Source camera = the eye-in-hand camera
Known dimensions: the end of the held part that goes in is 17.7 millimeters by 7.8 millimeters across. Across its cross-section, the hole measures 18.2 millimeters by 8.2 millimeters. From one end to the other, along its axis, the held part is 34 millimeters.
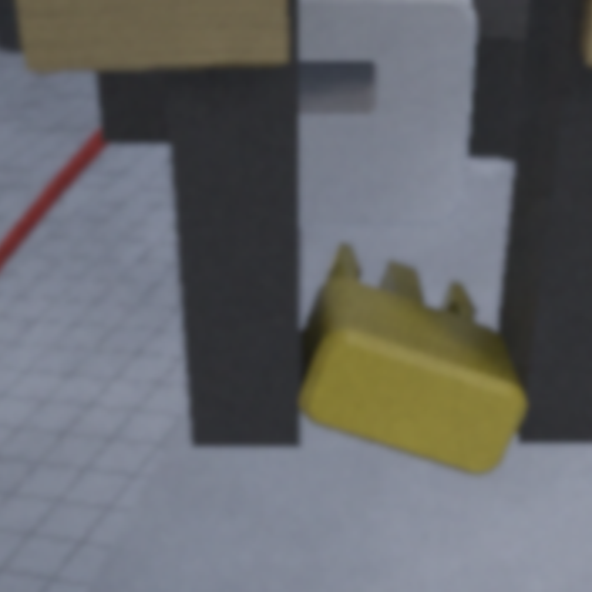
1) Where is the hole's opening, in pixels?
(308, 87)
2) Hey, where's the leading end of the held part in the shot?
(391, 291)
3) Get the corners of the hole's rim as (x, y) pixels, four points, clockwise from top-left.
(238, 61), (378, 60), (377, 113), (240, 115)
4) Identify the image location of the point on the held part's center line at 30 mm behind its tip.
(411, 393)
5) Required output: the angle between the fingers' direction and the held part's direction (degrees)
72°
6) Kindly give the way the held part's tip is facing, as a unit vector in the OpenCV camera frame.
[0.01, -0.49, 0.87]
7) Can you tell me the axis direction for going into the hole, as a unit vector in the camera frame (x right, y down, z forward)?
[0.00, -0.73, 0.68]
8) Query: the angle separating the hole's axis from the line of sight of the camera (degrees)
30°
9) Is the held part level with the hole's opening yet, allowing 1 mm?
No
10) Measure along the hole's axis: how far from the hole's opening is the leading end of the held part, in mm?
31 mm
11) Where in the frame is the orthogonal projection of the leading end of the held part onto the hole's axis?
(315, 218)
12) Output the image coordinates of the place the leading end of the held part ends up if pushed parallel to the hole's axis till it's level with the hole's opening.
(376, 155)
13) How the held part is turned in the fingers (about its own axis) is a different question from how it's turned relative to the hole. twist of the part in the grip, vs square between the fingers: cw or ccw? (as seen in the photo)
cw
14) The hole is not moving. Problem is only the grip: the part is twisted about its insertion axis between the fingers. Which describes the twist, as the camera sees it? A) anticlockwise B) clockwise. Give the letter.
B
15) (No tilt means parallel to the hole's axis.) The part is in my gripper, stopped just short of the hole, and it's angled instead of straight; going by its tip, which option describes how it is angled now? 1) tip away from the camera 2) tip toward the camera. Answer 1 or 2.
1
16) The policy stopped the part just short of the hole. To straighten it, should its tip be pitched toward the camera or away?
Its tip should be pitched toward the camera.
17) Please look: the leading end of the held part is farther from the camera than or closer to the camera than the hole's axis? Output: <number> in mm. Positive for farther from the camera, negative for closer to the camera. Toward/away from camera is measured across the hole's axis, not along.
11
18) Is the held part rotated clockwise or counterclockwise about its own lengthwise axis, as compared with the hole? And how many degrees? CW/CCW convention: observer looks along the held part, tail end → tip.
Clockwise, 20°
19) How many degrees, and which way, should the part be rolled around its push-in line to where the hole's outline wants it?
20° counterclockwise.
